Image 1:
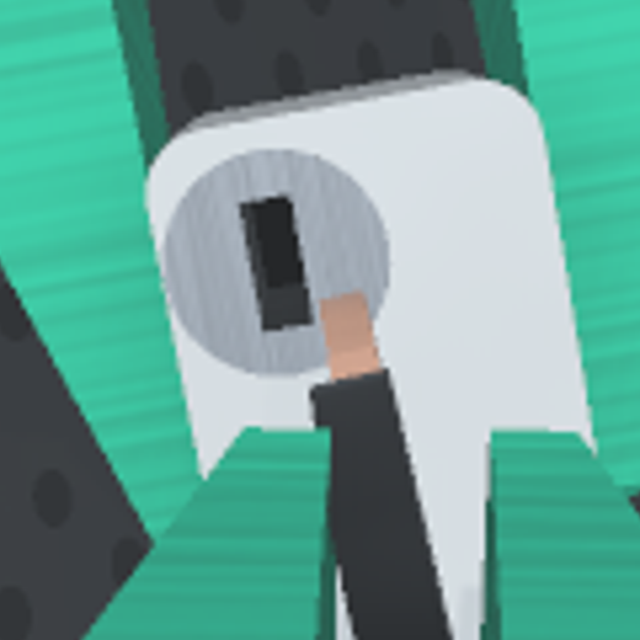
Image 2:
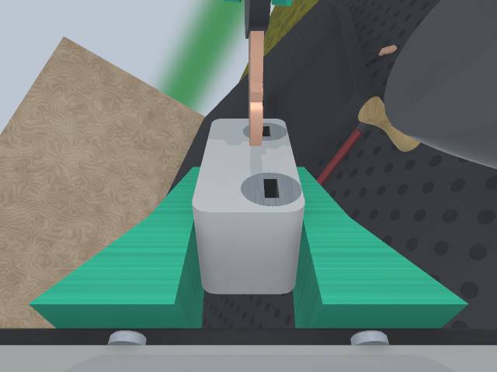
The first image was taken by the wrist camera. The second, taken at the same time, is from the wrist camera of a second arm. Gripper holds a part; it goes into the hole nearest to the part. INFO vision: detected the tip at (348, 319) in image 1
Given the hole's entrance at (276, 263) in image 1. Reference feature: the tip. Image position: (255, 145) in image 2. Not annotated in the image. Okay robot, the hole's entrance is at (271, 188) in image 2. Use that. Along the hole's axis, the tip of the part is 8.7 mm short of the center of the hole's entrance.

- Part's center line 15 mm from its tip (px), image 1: (374, 456)
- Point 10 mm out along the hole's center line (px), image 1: (275, 284)
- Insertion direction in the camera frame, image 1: [-0.06, -0.20, 0.98]
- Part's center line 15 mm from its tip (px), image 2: (255, 66)
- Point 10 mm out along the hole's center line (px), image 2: (273, 145)
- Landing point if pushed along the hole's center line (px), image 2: (254, 181)
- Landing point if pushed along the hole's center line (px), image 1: (344, 299)
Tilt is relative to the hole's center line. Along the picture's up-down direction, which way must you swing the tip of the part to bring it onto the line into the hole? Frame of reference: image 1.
Downward
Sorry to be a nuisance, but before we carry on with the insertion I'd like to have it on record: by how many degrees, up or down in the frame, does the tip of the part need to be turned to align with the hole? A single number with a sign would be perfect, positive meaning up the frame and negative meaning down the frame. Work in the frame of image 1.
-18°
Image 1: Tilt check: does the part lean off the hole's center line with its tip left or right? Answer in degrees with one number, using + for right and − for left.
-3
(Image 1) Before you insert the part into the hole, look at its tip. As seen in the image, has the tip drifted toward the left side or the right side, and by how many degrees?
The left side, 3 degrees
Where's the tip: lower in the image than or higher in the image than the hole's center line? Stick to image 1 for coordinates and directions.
Lower
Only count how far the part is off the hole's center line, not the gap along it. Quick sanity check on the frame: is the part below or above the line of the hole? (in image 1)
Below
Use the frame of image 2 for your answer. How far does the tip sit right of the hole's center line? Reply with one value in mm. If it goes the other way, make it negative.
-3.5
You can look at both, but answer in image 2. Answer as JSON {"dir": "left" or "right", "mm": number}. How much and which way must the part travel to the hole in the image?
{"dir": "right", "mm": 3.5}
